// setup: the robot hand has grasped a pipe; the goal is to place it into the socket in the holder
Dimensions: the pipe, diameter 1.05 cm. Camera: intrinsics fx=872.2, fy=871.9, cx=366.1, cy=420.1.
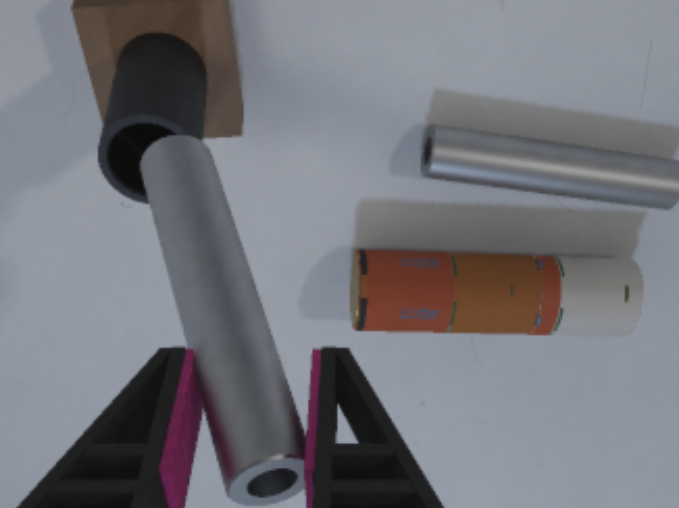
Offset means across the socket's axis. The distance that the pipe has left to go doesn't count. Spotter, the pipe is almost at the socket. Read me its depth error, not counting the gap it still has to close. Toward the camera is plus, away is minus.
+5.9 mm
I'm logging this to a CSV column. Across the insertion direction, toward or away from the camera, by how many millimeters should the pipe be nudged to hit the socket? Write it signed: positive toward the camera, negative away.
-5.9
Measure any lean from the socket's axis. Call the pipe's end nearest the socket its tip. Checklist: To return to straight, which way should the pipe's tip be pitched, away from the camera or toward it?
The tip should be pitched 5° away from the camera.
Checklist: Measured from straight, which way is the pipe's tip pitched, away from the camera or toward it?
The tip is pitched 5° toward the camera.
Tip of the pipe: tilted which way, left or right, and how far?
15° to the left
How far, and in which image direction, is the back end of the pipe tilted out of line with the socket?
15° to the right
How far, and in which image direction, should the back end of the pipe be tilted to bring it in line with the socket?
15° to the left
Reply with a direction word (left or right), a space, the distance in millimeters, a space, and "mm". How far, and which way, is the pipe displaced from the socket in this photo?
right 4.0 mm
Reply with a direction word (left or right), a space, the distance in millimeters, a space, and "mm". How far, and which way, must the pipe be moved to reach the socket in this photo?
left 4.0 mm
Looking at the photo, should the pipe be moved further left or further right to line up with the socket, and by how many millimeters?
Further left, 4.0 mm
